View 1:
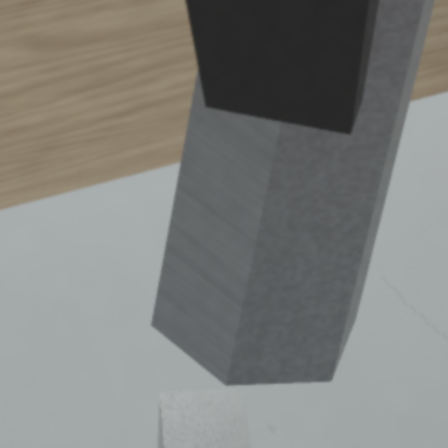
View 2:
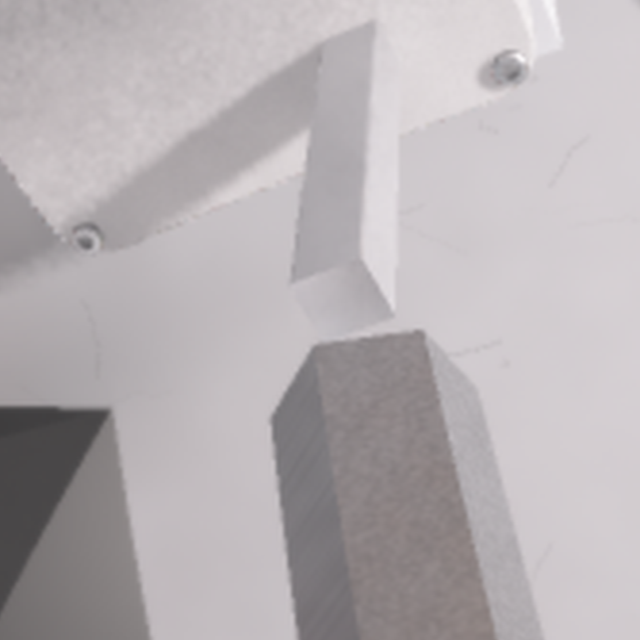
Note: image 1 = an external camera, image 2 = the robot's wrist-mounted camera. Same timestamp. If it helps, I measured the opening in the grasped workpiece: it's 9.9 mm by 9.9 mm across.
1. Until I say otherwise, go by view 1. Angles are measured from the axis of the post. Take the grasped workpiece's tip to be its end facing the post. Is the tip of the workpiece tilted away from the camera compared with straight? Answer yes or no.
no
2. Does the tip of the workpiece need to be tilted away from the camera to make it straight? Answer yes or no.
yes
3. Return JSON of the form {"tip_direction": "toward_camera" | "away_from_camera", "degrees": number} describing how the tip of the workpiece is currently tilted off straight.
{"tip_direction": "toward_camera", "degrees": 8}
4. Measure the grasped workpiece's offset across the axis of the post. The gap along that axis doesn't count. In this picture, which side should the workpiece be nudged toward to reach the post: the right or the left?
It should be nudged toward the left.
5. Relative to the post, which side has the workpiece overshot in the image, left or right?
Right
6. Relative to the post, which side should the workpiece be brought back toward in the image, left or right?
Left
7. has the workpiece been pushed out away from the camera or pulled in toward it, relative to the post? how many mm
pushed out away from the camera, 3 mm
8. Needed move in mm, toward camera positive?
3 mm
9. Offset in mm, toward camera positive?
-3 mm
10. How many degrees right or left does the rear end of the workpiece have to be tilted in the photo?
6° left.
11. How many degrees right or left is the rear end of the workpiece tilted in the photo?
6° right.
